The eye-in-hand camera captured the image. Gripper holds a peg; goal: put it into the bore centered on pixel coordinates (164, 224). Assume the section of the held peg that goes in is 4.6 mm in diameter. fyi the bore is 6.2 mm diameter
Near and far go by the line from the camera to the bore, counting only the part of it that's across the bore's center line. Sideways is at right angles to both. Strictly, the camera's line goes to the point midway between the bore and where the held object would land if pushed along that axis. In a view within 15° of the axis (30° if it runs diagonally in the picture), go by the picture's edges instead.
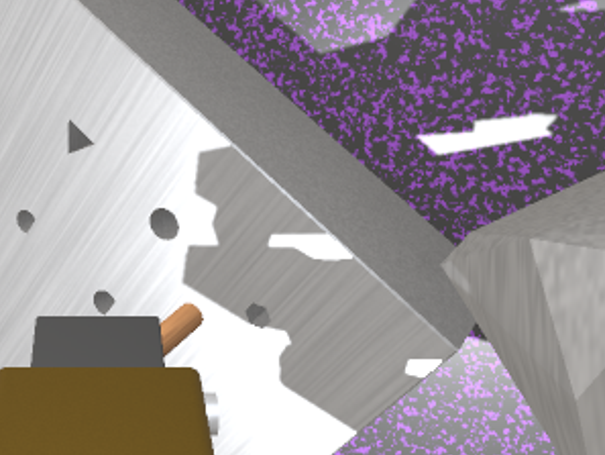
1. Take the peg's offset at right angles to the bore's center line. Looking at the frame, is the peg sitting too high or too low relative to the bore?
Too low
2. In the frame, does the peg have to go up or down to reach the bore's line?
It has to go up in the frame.
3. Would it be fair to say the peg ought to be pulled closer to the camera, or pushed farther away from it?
pushed
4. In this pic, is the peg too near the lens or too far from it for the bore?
Too near
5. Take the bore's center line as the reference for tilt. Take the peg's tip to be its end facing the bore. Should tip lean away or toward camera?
away
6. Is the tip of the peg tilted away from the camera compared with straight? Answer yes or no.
no
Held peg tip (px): [191, 314]
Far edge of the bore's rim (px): [153, 232]
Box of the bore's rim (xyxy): [149, 208, 178, 240]
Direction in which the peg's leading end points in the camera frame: [0.63, -0.36, 0.68]
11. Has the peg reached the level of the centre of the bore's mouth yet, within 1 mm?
No
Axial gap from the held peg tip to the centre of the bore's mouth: 10 mm
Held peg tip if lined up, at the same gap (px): [134, 243]
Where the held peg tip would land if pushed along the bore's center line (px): [219, 292]
